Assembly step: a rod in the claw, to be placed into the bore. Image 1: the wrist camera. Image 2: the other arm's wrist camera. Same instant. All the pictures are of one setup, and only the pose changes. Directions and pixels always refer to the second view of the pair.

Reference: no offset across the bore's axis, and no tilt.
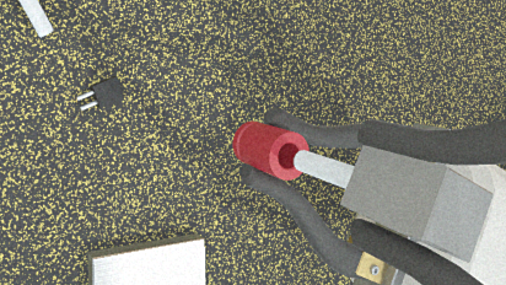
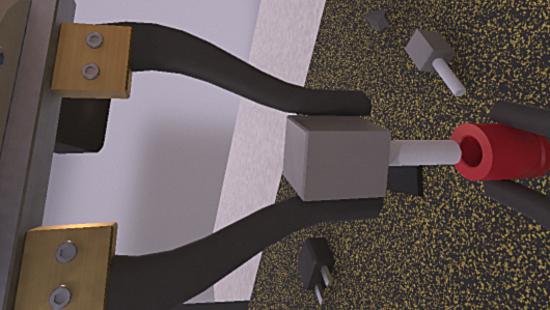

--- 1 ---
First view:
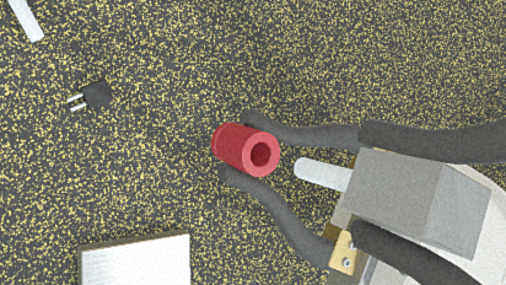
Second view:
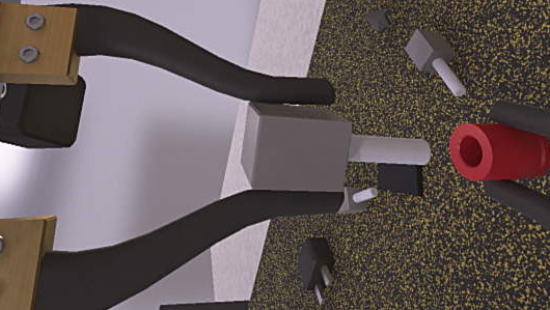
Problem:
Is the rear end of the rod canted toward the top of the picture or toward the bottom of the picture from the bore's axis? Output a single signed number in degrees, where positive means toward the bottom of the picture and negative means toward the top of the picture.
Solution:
-3.8
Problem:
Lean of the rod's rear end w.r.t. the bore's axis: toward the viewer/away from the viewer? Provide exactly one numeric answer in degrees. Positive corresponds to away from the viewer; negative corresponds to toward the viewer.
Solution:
0.3
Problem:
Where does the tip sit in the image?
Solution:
(424, 152)
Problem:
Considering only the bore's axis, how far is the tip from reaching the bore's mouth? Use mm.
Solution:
18.2 mm

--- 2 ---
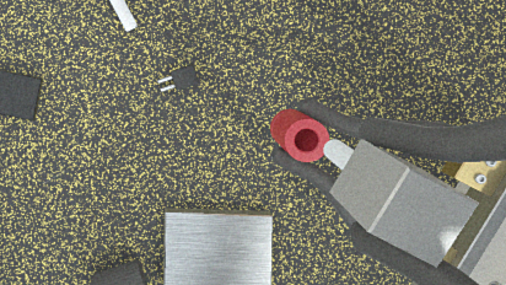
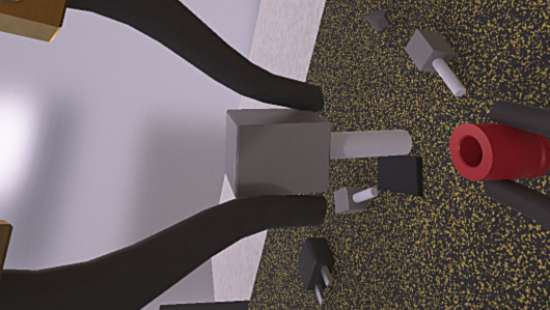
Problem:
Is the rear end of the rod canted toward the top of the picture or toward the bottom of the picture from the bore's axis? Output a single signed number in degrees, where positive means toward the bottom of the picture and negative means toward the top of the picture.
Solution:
1.9
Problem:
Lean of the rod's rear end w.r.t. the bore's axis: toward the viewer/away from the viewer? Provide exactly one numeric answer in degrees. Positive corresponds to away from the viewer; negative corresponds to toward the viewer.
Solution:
-0.2
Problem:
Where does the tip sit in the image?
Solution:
(405, 141)
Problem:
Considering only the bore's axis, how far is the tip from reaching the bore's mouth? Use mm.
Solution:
22.7 mm

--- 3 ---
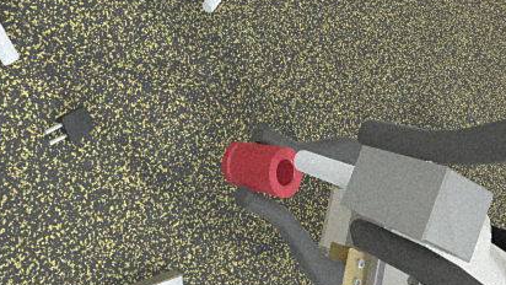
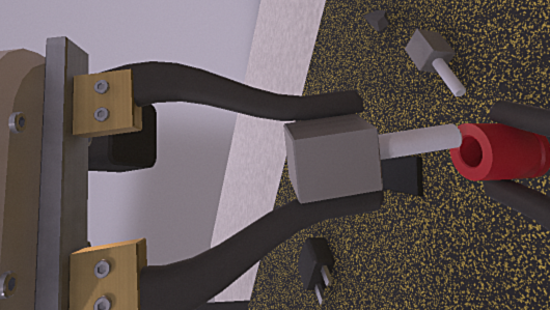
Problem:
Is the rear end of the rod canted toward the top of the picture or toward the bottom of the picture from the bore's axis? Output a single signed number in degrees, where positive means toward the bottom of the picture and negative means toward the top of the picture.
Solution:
7.5
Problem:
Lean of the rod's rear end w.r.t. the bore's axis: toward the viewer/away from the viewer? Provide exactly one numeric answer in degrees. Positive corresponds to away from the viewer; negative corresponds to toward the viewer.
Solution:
10.9
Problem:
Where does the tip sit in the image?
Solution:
(456, 135)
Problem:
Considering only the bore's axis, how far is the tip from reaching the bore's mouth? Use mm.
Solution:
5.0 mm

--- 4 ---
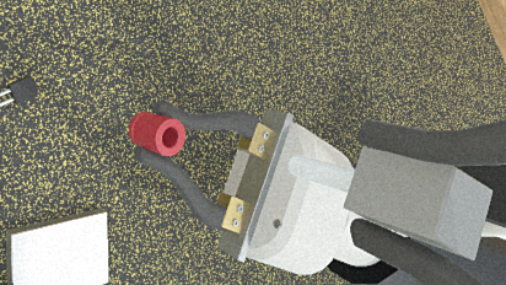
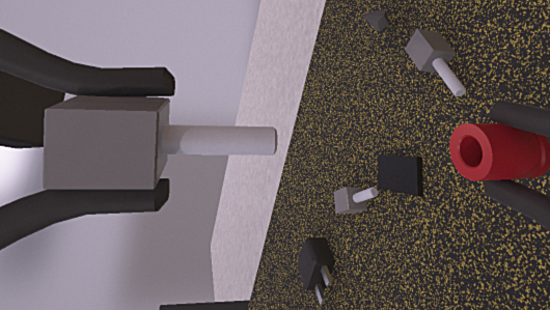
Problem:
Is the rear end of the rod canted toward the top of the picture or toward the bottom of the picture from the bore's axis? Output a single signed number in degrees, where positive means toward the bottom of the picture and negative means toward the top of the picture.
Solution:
-1.4
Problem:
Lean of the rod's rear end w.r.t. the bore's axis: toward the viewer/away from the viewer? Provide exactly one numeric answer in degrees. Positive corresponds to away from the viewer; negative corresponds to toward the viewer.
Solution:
7.4
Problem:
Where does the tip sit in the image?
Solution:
(275, 140)
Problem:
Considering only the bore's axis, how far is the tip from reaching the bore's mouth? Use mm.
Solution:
62.8 mm
